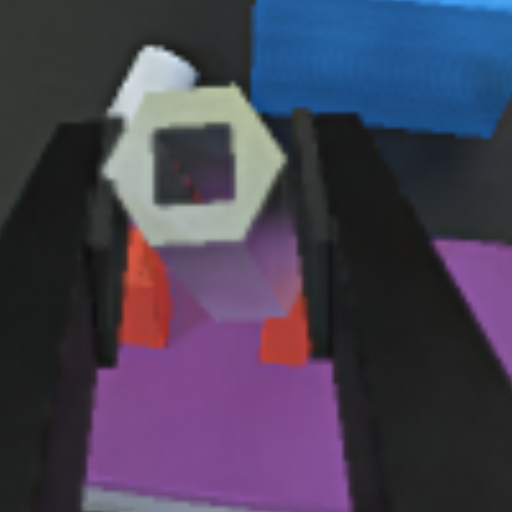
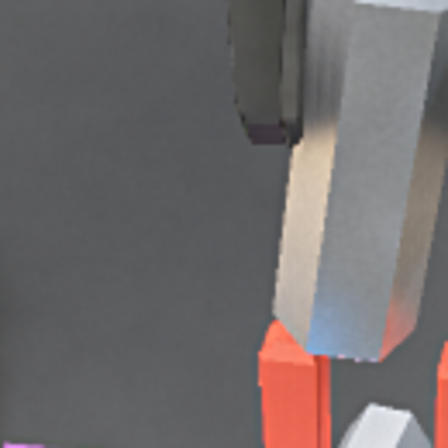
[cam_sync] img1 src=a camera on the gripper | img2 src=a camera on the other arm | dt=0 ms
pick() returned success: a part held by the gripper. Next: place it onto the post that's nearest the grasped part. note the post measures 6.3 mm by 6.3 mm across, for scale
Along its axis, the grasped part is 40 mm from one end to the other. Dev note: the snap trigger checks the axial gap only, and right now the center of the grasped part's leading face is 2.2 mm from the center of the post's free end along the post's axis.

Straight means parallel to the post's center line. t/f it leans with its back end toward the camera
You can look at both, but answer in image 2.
false
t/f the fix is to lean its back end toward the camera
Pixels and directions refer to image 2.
true
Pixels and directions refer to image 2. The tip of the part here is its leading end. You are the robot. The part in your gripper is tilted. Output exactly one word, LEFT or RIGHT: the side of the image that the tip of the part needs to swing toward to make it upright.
RIGHT
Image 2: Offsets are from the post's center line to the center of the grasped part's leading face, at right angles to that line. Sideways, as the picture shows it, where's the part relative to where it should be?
Too far right
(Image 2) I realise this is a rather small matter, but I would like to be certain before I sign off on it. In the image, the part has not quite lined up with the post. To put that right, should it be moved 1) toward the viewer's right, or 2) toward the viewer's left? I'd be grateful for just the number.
2
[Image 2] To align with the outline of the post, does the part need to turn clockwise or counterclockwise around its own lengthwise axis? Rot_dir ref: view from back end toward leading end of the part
Clockwise
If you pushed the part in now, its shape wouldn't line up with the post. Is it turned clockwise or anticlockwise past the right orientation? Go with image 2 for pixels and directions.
It's turned anticlockwise past it.
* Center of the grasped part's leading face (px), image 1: (249, 261)
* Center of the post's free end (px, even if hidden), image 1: (298, 274)
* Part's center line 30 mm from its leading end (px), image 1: (210, 193)
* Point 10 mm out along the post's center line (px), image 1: (303, 251)
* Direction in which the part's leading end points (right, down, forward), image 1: [0.16, 0.38, 0.91]
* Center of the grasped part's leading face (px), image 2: (343, 323)
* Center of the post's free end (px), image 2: (293, 333)
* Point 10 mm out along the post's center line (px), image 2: (290, 257)
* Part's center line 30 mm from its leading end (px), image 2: (383, 70)
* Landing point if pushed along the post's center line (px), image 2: (344, 339)
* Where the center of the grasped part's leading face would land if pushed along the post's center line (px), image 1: (248, 265)
